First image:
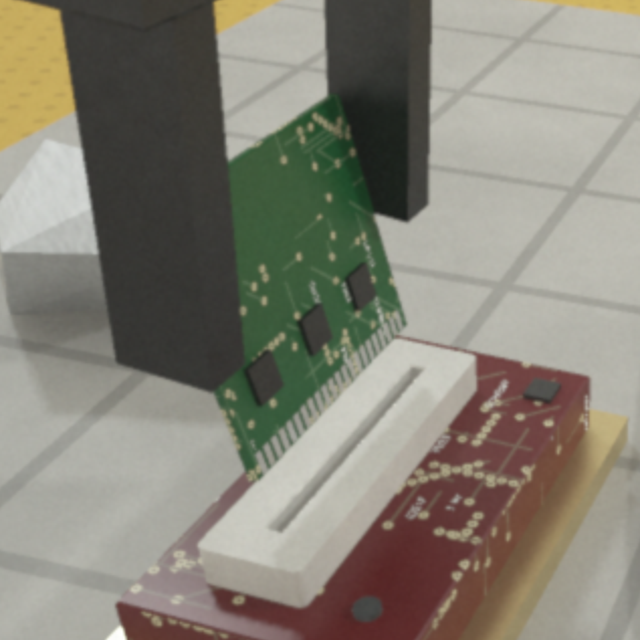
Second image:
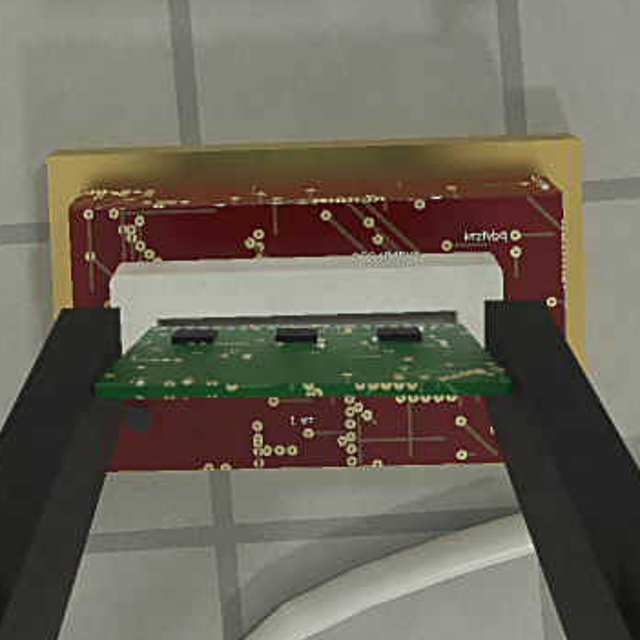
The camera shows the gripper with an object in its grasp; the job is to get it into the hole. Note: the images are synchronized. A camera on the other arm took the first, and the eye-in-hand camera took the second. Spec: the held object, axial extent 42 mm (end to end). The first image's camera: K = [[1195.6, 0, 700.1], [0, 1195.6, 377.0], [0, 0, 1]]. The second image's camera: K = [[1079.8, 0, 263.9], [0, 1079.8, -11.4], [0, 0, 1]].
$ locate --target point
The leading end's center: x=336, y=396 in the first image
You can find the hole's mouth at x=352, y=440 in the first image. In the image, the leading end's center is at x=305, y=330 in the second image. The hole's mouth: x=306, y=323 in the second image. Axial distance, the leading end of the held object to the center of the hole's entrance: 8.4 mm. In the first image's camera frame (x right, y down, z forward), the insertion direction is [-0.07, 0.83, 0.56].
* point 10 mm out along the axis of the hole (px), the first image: x=346, y=390
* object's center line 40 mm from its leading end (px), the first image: x=255, y=164
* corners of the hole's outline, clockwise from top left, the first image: x=411, y=365, x=424, y=368, x=281, y=531, x=266, y=527
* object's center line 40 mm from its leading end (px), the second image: x=301, y=385
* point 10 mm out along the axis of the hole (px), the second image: x=307, y=347
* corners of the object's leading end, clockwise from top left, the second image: x=154, y=326, x=458, y=323, x=459, y=334, x=154, y=337
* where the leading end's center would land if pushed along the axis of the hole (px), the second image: x=305, y=311
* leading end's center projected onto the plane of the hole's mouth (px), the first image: x=341, y=437
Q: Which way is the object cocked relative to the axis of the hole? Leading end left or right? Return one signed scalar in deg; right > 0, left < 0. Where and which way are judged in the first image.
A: 10.1
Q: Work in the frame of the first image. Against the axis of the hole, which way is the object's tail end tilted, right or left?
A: left
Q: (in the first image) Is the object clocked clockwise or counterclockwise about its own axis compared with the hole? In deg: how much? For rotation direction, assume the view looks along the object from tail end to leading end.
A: clockwise, 0.7°
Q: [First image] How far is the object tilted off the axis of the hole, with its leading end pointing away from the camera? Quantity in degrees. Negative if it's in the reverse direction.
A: -5.9
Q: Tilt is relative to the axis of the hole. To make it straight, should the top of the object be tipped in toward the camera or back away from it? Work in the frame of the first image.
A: It should be tipped 5.9 degrees in toward the camera.
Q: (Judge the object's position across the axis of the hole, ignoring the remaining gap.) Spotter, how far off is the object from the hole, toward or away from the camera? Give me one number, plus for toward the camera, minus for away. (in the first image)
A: -1.0 mm
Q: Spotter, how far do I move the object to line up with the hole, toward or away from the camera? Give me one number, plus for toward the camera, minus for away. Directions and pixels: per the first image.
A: +1.0 mm
